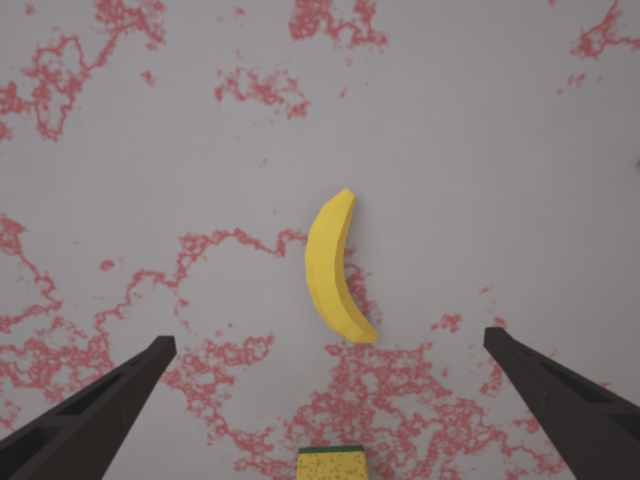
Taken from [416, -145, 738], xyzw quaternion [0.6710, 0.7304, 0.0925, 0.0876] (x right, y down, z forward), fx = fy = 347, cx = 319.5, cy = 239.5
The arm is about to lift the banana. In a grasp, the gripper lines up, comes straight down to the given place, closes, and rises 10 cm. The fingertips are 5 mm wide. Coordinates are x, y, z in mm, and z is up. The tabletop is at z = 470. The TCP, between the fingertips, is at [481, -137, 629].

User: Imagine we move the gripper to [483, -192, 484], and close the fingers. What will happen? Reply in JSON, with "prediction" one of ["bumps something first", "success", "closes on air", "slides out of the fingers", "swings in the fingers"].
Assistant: {"prediction": "bumps something first"}

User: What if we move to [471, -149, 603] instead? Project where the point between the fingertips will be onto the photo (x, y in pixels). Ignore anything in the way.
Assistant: [301, 283]

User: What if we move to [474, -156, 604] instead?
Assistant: [283, 290]

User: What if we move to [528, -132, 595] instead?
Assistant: [328, 391]

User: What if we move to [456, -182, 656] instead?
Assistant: [164, 297]

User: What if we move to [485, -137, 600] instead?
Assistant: [326, 314]

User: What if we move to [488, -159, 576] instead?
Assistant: [281, 294]

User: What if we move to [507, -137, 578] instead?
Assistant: [322, 333]

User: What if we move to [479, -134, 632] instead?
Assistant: [336, 340]
